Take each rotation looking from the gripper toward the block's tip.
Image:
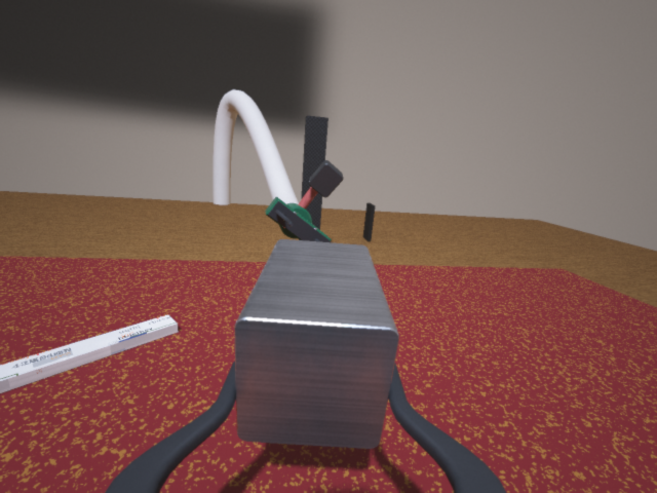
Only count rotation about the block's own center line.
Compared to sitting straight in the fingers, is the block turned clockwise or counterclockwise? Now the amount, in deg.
Clockwise, 5°

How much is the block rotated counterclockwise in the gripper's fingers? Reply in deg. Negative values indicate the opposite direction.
-5
